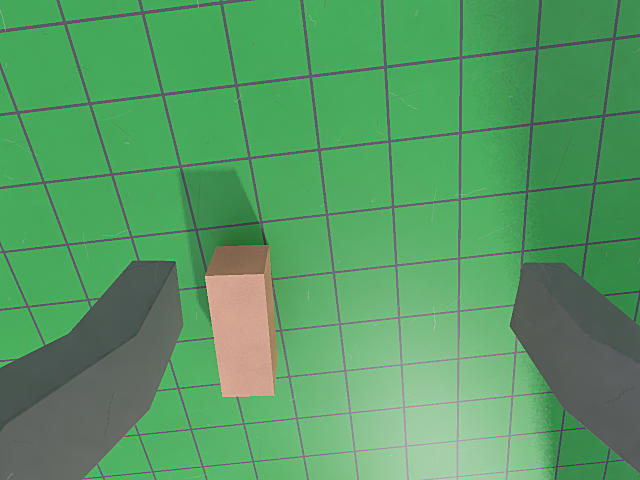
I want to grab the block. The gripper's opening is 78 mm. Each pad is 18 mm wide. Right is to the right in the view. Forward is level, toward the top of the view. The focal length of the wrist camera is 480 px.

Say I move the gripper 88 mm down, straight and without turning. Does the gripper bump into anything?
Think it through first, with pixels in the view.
Path of the gripper's tip: [349, 295] to [332, 178]
Height above the table: 101 mm to 13 mm
Nothing is in the way.
Answer: No
